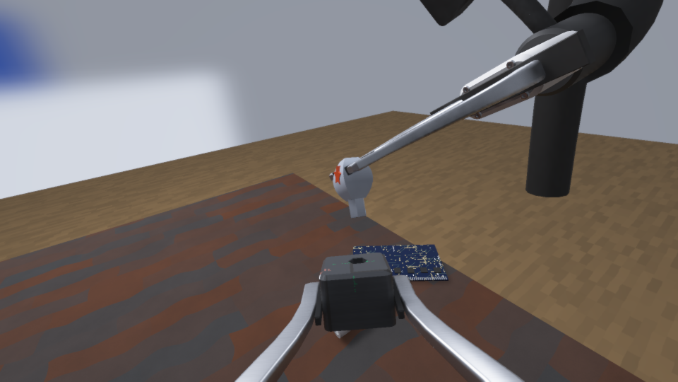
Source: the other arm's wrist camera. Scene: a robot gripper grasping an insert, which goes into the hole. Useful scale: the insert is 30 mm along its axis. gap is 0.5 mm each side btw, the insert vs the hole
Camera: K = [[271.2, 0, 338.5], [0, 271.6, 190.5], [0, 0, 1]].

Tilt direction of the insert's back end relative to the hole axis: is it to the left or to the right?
Left
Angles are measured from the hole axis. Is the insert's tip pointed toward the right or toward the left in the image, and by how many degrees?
Toward the right, 4.6°
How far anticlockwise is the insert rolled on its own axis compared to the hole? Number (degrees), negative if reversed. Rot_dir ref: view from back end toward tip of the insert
23.2
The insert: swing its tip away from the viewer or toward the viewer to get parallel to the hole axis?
Away
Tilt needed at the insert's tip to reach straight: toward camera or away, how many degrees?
Away, 11.8°
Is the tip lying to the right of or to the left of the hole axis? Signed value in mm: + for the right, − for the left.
2.4
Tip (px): (358, 217)
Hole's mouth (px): (358, 260)
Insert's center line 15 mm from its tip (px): (353, 187)
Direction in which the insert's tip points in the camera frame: [0.16, 0.98, -0.13]
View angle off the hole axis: 71.0°
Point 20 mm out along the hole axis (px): (354, 221)
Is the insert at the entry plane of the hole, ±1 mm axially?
No
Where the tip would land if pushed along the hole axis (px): (362, 260)
